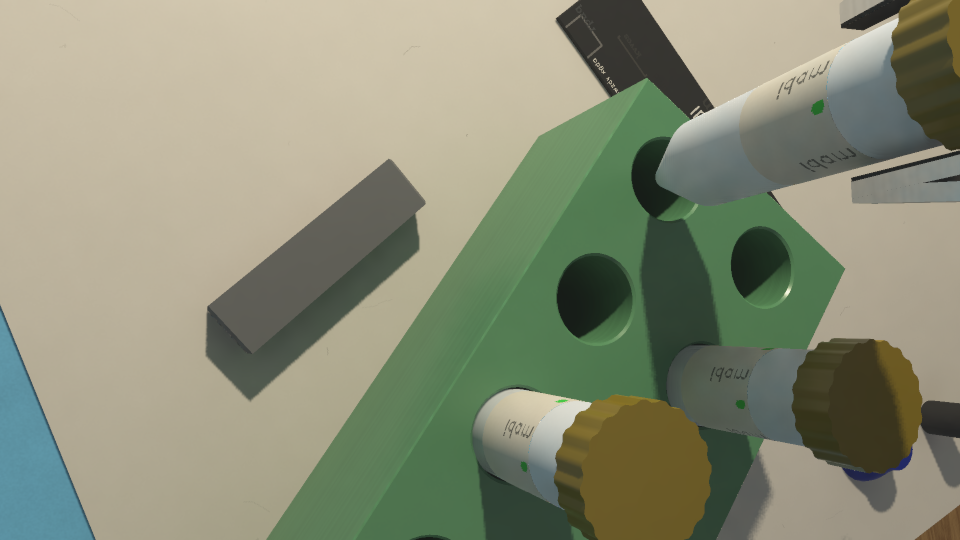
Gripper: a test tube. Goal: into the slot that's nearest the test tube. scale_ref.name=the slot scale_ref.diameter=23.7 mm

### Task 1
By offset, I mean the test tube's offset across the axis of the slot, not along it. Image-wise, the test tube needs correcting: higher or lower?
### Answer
Lower
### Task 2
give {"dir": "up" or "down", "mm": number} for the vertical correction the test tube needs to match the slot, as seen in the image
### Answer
{"dir": "down", "mm": 0.8}
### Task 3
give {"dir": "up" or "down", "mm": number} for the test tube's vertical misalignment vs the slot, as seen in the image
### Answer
{"dir": "up", "mm": 0.8}
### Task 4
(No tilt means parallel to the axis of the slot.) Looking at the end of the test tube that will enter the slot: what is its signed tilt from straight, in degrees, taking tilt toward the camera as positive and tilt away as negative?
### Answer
-6.3°
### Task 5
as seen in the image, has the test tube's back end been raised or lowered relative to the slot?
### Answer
it's been raised.
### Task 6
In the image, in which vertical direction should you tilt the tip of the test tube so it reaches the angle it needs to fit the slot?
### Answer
Up
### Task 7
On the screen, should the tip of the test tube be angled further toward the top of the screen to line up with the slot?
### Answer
Yes
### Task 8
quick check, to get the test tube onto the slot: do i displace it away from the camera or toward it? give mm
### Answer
away from the camera, 2.6 mm
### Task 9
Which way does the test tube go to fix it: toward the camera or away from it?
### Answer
Away from the camera, 2.6 mm.
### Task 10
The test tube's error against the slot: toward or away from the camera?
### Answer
Toward
